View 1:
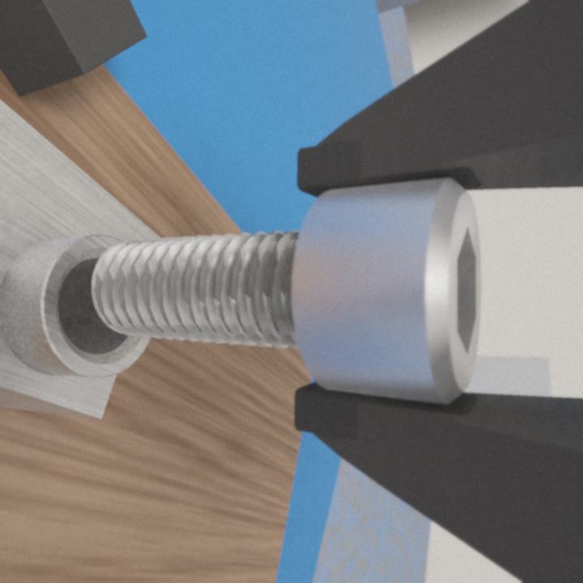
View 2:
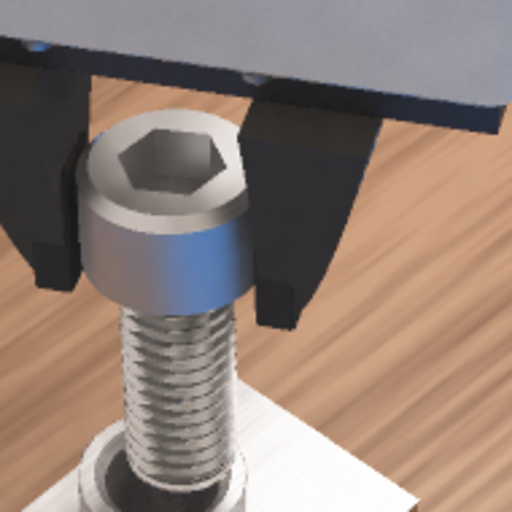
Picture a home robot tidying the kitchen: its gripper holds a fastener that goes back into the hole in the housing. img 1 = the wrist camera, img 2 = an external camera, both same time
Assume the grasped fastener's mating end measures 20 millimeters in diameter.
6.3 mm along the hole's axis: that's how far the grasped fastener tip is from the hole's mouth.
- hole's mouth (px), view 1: (107, 305)
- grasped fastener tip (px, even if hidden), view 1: (129, 287)
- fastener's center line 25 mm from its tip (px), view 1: (225, 288)
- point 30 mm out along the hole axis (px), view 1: (224, 301)
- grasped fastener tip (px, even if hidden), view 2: (182, 454)
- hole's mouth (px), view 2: (162, 472)
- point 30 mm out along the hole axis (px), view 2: (163, 359)
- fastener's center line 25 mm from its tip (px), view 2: (178, 352)
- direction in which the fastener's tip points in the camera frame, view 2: [0.05, 0.71, 0.70]
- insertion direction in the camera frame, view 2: [0.02, 0.66, 0.75]
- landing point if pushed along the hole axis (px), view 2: (181, 477)
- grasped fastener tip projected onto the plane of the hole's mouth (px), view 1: (107, 288)

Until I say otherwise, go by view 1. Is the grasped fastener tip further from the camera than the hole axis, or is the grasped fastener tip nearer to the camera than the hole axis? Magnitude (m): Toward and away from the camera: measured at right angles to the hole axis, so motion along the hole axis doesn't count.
0.0003 m further

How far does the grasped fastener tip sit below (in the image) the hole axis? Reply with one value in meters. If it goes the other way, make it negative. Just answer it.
-0.0036

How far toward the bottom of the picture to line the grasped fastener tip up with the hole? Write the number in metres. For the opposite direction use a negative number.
+0.0036

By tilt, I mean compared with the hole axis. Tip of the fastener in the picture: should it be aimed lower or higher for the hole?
lower

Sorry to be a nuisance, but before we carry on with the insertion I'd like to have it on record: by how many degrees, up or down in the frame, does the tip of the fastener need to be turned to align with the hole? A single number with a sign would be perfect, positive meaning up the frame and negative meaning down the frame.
-2.7°

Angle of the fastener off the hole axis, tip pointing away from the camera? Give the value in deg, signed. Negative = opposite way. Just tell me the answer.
+3.3

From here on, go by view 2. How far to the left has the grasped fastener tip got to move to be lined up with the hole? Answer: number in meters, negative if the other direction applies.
+0.0034
